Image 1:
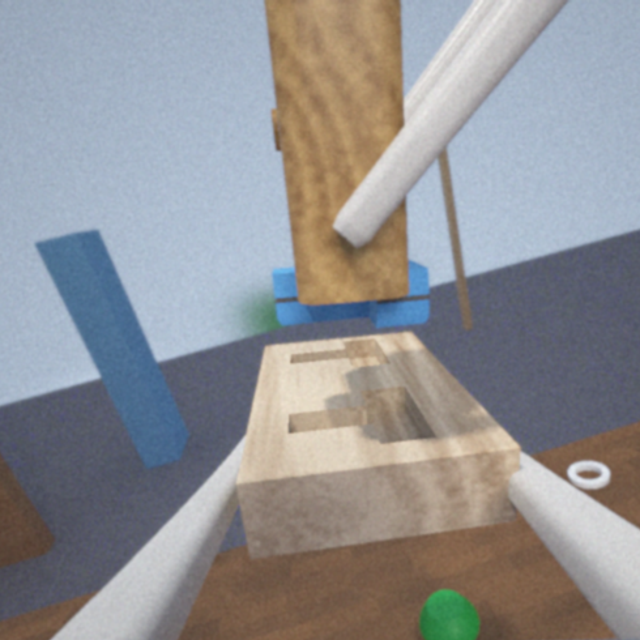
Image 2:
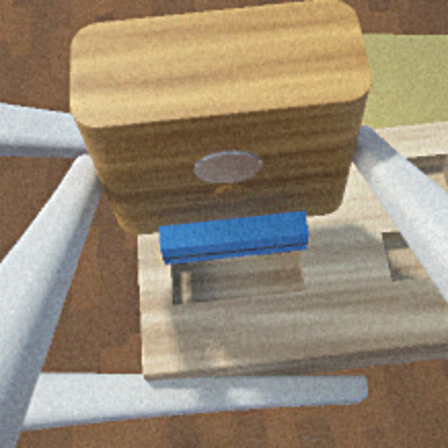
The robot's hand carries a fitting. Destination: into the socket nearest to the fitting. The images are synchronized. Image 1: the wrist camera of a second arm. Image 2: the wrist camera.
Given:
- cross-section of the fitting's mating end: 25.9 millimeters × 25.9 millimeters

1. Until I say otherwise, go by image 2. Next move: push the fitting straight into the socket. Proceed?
Yes. It's lined up and straight, so slide it straight in.
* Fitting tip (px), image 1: (346, 315)
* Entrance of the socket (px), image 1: (354, 415)
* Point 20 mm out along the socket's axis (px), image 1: (347, 322)
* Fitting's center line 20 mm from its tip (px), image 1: (338, 204)
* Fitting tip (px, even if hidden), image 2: (229, 194)
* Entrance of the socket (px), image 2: (232, 234)
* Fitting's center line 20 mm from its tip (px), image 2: (225, 147)
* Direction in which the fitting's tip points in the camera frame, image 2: [0.04, 0.52, 0.85]
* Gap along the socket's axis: 21.5 mm
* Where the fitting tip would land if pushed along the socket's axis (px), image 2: (232, 234)
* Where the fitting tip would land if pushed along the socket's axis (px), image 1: (354, 415)
